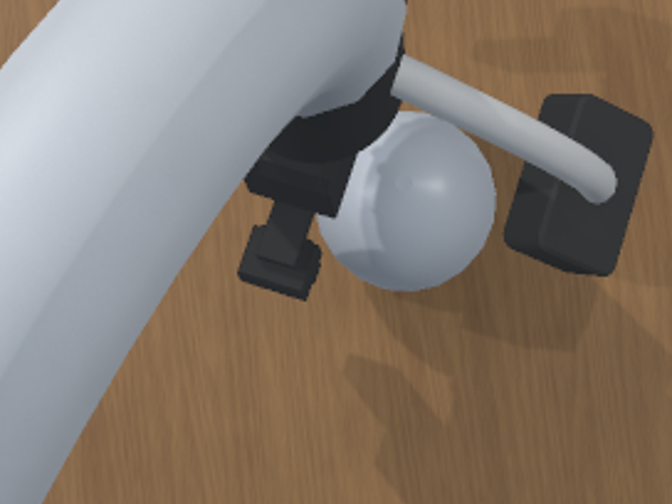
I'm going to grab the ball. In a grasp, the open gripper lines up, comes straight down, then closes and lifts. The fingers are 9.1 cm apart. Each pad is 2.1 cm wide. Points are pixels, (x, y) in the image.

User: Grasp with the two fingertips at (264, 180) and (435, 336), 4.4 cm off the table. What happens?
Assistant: It slips out as the fingers close.
